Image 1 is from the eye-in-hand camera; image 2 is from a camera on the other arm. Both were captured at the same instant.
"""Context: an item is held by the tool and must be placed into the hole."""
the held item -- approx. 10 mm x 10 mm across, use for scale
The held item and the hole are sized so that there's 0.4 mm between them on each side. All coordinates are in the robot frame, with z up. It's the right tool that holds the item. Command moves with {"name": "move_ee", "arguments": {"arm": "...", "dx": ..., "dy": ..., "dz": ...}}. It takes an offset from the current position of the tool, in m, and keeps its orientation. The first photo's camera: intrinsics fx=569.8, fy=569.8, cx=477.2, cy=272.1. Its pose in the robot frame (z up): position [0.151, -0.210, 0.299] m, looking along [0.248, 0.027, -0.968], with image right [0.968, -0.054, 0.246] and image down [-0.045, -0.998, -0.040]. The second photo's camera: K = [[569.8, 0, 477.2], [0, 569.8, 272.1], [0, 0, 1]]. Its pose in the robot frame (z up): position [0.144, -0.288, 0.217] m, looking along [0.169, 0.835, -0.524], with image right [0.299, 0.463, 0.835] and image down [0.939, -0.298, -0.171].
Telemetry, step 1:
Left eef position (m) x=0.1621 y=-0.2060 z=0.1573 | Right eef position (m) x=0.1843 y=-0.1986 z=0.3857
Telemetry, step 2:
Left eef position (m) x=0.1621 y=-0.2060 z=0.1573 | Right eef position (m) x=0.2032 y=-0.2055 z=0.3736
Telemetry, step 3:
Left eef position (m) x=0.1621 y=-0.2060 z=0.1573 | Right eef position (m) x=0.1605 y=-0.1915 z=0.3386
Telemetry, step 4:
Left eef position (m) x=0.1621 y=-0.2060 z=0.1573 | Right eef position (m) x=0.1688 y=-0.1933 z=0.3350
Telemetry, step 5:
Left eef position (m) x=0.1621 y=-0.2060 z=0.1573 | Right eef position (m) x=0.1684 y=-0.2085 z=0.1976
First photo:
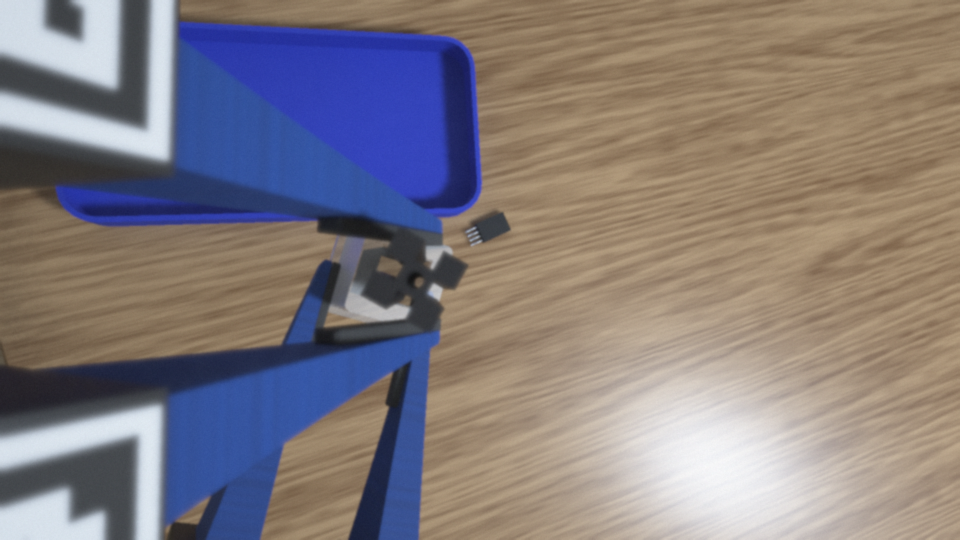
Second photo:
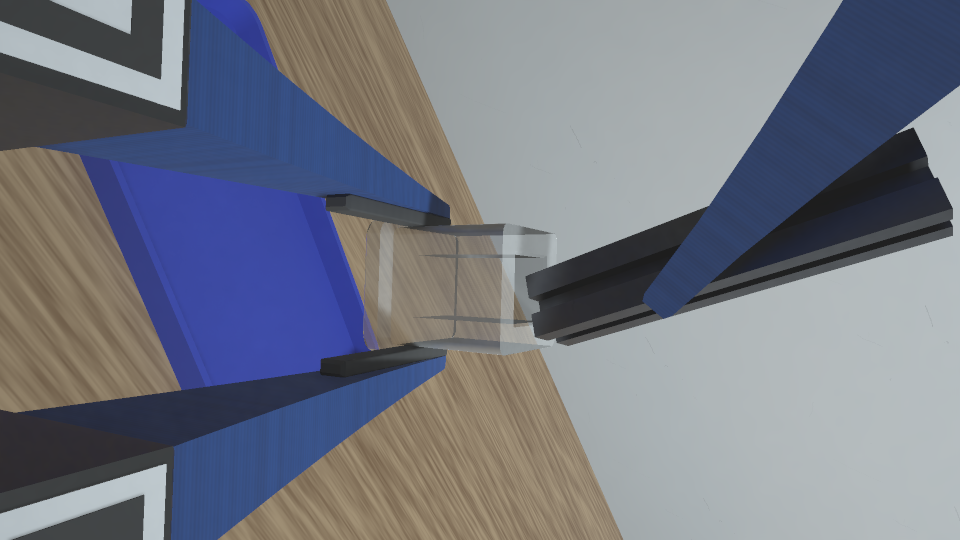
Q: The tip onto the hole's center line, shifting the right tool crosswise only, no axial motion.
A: {"name": "move_ee", "arguments": {"arm": "right", "dx": -0.0032, "dy": 0.0012, "dz": 0.0006}}

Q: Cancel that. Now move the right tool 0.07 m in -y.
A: {"name": "move_ee", "arguments": {"arm": "right", "dx": 0.0000, "dy": -0.0700, "dz": 0.0000}}
